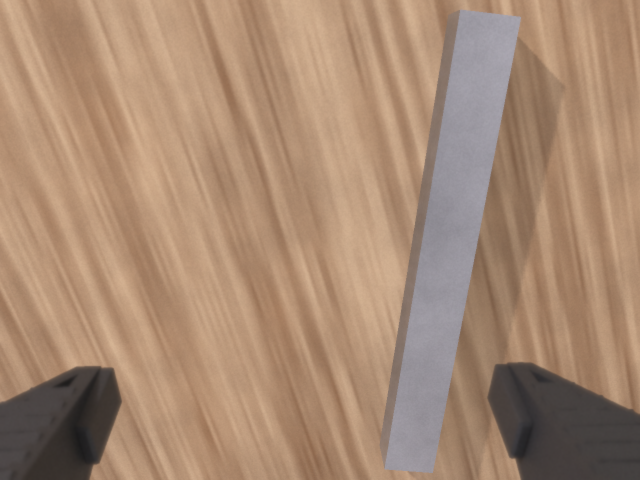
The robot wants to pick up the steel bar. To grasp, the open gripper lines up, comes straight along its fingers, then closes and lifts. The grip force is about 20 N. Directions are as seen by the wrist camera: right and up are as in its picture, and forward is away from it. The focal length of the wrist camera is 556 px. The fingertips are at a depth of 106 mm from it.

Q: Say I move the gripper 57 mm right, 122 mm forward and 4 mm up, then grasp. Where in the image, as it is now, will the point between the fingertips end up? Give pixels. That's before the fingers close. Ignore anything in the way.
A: (451, 295)

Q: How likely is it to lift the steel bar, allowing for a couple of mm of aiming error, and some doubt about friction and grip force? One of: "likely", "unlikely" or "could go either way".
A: unlikely

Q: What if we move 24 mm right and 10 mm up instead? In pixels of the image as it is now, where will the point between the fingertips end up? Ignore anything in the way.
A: (431, 331)

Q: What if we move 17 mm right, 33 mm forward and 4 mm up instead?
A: (377, 332)
